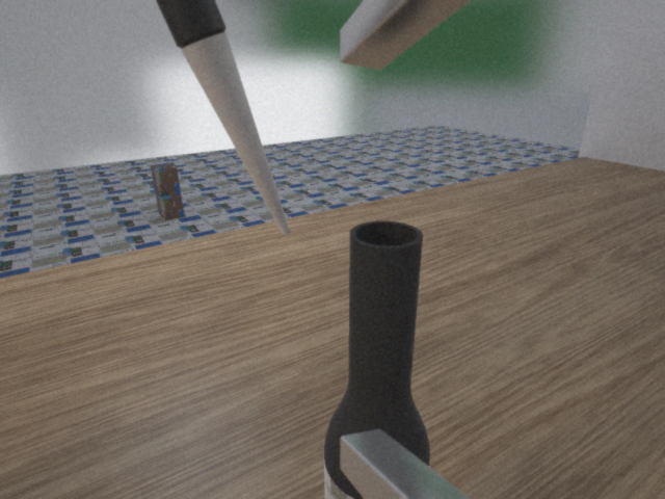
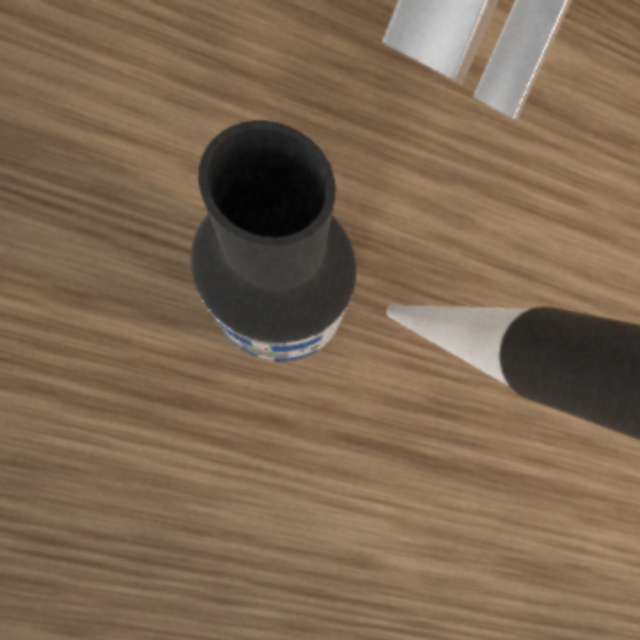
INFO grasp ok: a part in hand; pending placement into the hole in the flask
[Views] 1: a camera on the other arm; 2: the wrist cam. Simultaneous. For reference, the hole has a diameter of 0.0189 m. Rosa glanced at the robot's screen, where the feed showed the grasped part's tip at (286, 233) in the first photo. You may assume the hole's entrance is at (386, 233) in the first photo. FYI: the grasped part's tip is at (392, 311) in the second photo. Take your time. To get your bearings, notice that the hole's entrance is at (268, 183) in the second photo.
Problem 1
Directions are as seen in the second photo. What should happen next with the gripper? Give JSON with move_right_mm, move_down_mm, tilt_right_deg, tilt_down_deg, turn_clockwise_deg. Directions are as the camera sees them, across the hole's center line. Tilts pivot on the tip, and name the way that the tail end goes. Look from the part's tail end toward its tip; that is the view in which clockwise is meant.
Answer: {"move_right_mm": -20.6, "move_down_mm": -21.4, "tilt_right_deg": -15, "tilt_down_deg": -12, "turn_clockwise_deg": 0}

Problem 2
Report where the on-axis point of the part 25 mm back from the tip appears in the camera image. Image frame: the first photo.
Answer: (252, 154)

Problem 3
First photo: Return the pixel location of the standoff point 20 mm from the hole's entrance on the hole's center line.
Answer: (388, 167)

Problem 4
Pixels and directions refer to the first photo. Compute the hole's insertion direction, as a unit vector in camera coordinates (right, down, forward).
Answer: [0.01, 0.91, 0.41]

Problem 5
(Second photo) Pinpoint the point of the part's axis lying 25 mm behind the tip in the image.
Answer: (449, 327)

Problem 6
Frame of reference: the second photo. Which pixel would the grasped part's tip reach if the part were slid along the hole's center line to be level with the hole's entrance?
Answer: (392, 312)

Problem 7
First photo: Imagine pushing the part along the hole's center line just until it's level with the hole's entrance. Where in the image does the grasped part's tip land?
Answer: (286, 234)

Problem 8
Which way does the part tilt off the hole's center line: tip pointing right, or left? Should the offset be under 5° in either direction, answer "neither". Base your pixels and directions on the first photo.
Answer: right

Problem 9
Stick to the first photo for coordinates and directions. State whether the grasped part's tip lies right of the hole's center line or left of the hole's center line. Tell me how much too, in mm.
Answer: 30 mm left

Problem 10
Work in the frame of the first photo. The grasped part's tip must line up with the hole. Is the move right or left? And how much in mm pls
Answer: 30 mm right

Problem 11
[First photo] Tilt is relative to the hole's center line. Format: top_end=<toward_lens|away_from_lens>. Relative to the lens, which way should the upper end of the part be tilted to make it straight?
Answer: top_end=away_from_lens

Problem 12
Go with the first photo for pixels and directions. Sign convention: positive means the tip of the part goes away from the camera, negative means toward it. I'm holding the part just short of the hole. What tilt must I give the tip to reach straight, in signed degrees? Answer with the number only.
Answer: -3
